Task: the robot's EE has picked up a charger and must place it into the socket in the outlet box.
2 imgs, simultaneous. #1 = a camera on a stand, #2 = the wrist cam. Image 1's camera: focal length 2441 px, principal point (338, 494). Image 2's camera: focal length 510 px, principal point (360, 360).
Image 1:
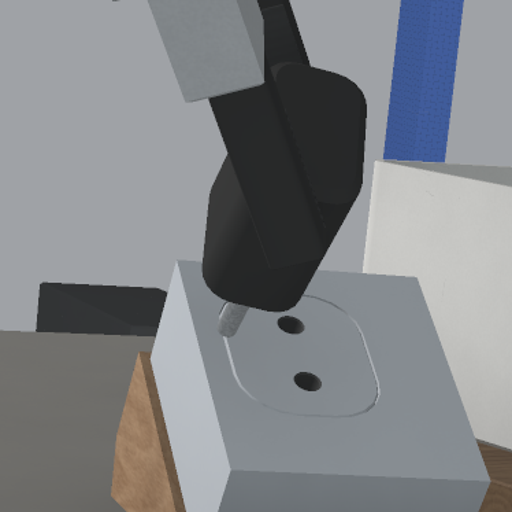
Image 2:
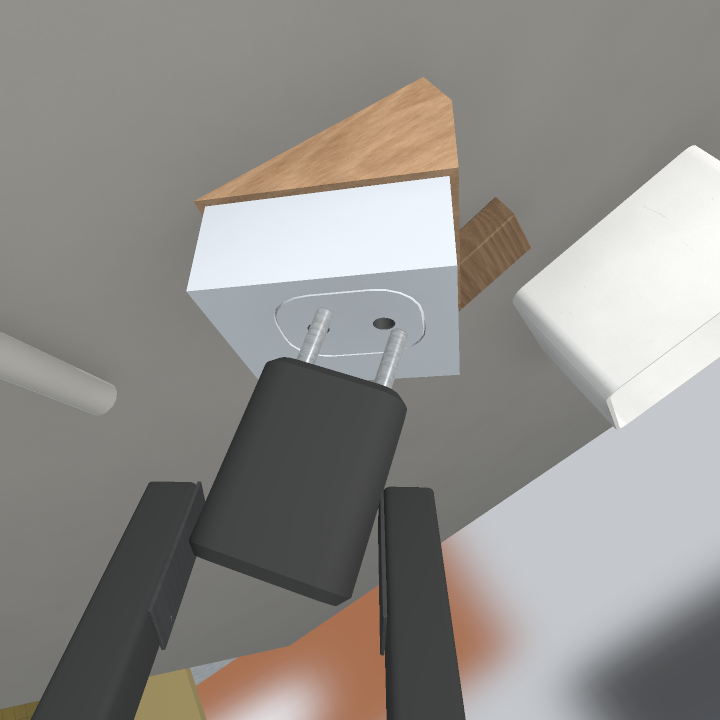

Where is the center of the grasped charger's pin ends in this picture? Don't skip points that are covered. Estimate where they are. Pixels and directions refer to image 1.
(229, 294)

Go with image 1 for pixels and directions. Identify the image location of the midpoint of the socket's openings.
(299, 353)

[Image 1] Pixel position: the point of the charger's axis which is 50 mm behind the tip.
(298, 158)

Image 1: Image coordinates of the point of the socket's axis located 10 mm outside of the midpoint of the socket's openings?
(310, 318)

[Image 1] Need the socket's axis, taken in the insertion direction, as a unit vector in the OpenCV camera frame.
[-0.25, 0.72, 0.65]

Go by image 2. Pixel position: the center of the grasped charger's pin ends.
(362, 321)

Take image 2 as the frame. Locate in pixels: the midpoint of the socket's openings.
(350, 326)

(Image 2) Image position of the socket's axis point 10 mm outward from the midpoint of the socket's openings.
(349, 357)

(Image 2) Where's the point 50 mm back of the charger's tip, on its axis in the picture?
(288, 525)

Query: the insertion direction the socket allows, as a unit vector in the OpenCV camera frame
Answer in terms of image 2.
[0.02, -0.88, 0.47]

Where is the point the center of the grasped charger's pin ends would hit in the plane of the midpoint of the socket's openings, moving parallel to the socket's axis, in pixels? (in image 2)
(363, 288)

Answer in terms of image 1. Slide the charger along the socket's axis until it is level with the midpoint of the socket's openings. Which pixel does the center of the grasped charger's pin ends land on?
(219, 328)

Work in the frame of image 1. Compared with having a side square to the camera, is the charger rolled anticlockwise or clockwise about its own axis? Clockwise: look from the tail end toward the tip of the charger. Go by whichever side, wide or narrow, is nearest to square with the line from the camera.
anticlockwise

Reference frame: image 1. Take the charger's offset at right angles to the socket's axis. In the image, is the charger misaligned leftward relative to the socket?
Yes

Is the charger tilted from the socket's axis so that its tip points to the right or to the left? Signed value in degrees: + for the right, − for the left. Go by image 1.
-7

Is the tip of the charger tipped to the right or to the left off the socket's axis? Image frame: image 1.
left

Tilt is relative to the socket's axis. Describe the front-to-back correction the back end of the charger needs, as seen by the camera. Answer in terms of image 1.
Leaning away from the camera

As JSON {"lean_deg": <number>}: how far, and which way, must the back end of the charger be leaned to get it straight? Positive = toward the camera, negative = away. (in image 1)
{"lean_deg": -16}

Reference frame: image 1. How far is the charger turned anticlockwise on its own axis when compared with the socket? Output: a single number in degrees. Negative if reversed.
-11
